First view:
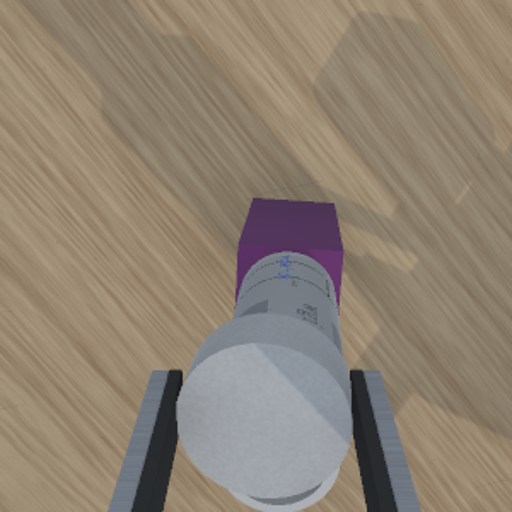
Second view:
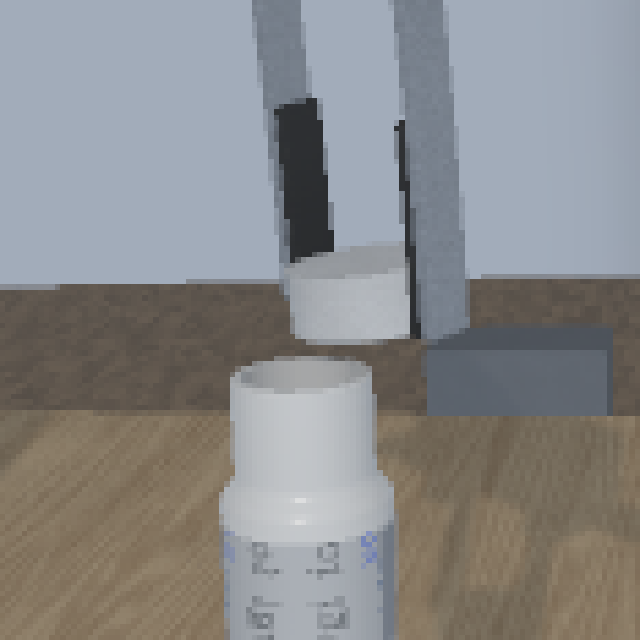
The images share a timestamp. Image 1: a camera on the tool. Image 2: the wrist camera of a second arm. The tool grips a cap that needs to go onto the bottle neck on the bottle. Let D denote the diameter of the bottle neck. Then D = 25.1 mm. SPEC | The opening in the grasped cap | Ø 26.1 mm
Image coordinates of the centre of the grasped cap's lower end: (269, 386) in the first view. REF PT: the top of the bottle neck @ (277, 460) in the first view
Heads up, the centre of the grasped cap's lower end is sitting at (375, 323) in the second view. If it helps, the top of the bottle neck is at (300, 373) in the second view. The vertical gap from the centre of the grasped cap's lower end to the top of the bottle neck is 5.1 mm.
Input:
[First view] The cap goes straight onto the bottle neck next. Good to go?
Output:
No. Swing the cap's rear end 3 degrees to the right and 3 degrees nearer to the camera, pivoting on its leading end. Shift the cap 2.5 mm to the right and 18.7 mm further from the camera. Then slide it straight on.
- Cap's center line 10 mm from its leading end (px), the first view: (263, 418)
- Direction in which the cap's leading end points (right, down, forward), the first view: [0.10, -0.27, 0.96]
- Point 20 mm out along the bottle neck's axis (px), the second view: (292, 259)
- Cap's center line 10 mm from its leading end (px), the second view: (368, 268)
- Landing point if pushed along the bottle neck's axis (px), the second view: (377, 351)
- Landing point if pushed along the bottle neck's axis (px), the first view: (271, 373)
